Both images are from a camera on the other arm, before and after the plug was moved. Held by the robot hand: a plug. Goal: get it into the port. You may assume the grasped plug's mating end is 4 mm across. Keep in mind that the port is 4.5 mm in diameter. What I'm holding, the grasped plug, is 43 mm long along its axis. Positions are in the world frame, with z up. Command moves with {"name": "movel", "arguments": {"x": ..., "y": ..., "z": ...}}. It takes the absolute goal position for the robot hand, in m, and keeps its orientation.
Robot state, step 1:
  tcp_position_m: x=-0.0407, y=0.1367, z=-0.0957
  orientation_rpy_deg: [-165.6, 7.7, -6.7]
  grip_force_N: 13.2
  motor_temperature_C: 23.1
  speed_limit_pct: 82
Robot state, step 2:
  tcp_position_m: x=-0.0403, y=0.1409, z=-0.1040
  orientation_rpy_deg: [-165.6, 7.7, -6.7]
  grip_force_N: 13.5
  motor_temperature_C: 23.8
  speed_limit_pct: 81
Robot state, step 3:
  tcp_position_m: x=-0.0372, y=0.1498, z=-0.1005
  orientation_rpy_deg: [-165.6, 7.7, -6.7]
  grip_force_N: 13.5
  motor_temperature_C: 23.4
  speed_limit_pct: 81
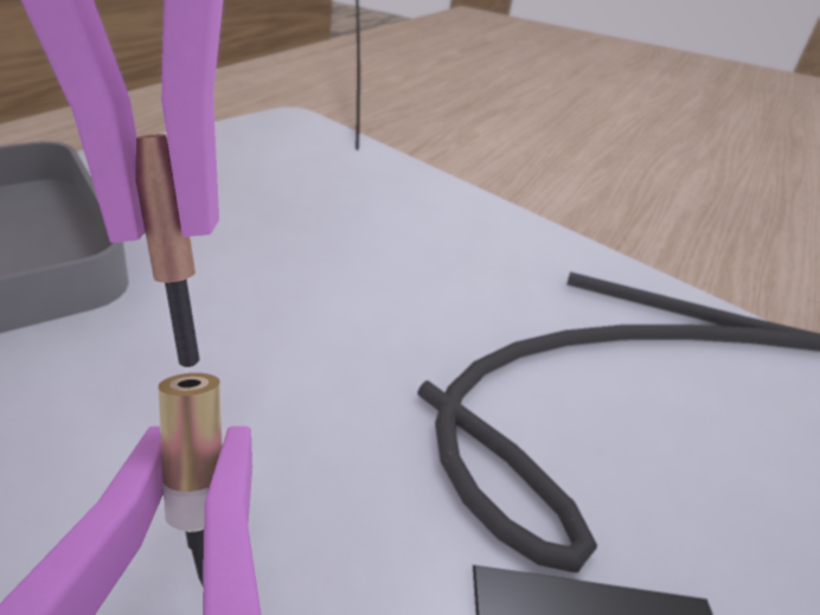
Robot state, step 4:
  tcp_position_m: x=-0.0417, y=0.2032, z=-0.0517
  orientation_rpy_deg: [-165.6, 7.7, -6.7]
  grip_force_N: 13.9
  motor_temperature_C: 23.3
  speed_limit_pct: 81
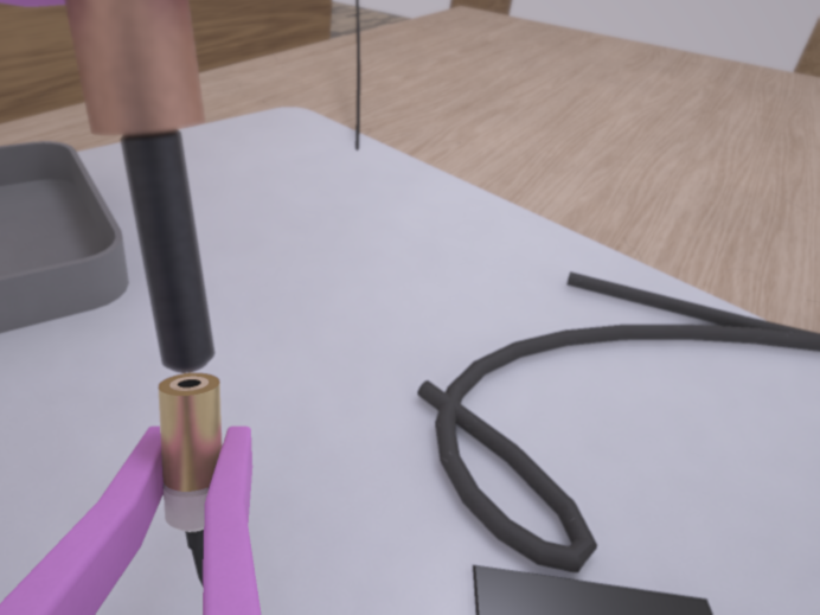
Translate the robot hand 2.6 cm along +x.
{"name": "movel", "arguments": {"x": -0.0157, "y": 0.2032, "z": -0.0517}}
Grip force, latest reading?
13.9 N
